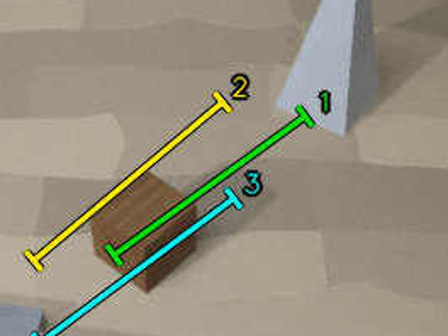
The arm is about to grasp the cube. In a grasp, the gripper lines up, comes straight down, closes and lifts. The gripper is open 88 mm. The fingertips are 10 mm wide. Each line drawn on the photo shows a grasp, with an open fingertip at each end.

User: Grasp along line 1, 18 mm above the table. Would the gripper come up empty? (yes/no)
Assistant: no
